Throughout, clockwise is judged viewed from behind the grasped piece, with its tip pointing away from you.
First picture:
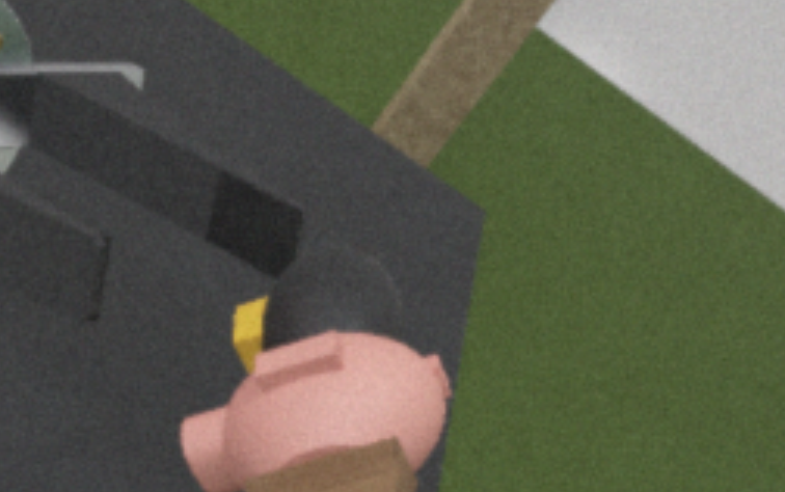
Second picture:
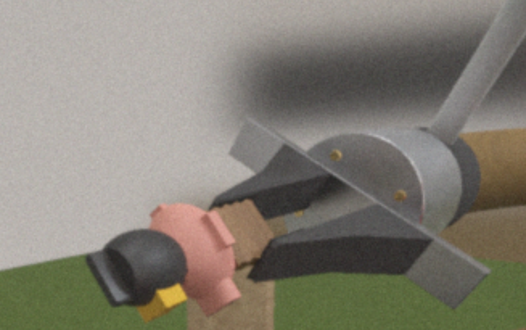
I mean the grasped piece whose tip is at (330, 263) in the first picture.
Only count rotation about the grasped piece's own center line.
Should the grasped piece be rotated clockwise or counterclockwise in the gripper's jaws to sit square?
Clockwise

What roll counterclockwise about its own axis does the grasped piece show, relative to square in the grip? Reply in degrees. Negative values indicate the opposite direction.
21
